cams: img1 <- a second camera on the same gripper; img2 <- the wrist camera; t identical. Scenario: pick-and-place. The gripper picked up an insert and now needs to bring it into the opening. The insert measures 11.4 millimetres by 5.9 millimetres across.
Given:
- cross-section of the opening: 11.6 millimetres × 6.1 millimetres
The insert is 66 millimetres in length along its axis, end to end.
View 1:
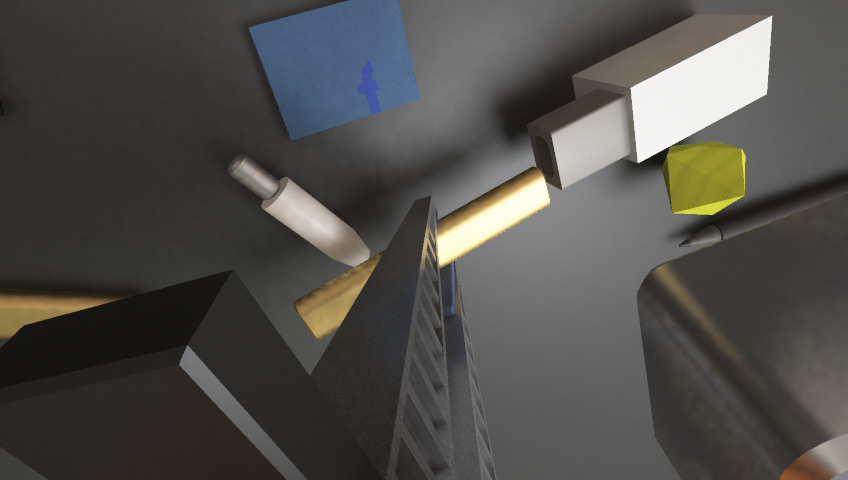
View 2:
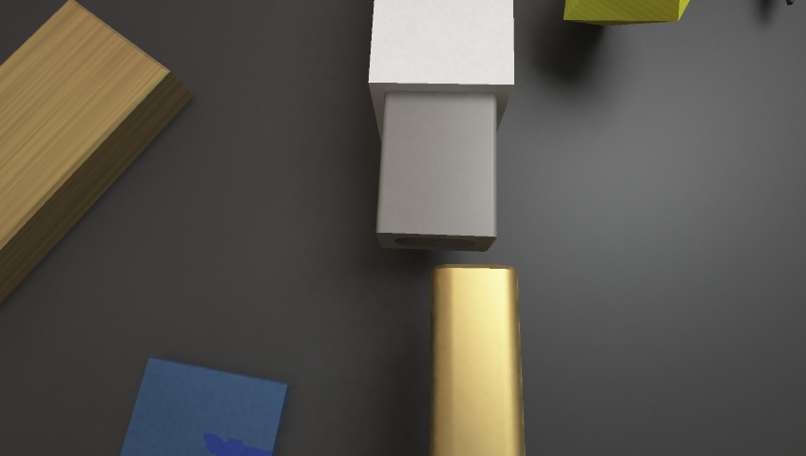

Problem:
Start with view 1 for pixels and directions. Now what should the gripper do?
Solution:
Shift the insert 6.0 mm up in the image. Then push it straight in.

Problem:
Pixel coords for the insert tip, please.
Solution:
(542, 185)

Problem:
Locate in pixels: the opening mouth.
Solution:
(544, 157)

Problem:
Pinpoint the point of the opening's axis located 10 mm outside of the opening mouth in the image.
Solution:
(510, 174)

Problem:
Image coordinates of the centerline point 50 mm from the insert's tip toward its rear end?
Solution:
(366, 286)

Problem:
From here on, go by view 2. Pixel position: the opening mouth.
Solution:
(434, 242)

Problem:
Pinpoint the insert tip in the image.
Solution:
(473, 267)

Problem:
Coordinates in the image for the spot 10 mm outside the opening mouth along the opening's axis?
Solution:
(432, 313)

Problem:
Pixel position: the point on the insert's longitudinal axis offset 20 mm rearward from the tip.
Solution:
(476, 429)

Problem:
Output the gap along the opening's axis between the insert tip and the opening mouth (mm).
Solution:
3.8 mm

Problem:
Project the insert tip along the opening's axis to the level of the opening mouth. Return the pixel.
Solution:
(473, 239)

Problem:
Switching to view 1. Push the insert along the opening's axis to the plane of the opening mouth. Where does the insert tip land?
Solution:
(555, 178)

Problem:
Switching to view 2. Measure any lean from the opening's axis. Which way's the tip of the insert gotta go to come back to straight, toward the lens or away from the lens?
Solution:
Toward
